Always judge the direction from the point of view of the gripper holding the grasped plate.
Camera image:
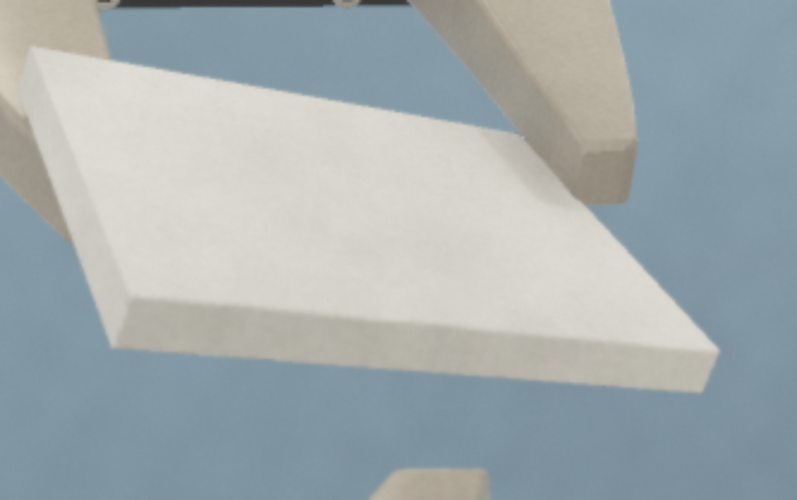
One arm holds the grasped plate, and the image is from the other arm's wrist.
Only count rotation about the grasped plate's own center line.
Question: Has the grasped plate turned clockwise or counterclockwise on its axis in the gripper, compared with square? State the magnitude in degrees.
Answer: 14° counterclockwise
